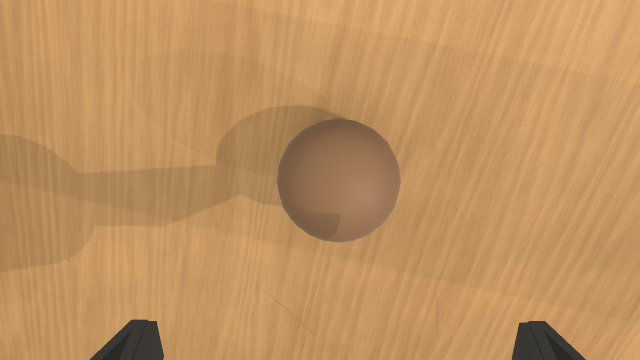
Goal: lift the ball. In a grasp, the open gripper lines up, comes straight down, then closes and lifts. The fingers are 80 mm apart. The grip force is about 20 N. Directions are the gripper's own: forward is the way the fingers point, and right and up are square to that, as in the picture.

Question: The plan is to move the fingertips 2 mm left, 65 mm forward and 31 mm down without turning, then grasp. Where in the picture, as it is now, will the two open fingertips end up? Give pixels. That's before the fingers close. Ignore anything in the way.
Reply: (215, 263) and (446, 264)

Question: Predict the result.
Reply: The fingers miss it, and close on air.

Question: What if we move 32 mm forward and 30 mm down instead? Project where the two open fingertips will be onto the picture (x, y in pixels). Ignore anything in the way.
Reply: (203, 329) and (471, 330)

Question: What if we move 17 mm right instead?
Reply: (235, 338) and (591, 340)

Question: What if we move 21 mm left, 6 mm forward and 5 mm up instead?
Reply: (75, 302) and (418, 303)
